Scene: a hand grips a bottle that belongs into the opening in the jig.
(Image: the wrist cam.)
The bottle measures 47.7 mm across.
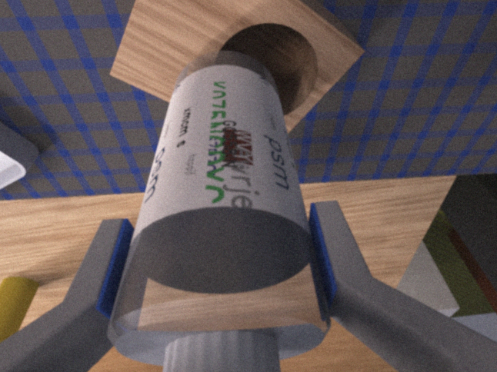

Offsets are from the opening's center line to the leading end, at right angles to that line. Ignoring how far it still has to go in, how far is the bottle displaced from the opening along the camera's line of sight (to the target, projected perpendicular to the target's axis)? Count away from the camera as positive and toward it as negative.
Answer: +5.7 mm

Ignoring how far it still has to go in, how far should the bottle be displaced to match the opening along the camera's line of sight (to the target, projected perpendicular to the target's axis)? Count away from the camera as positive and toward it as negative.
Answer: -5.7 mm

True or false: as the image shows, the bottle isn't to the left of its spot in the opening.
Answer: False

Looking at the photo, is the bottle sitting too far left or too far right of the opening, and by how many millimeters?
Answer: Too far left, 19.1 mm

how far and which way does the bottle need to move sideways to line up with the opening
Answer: 19.1 mm right
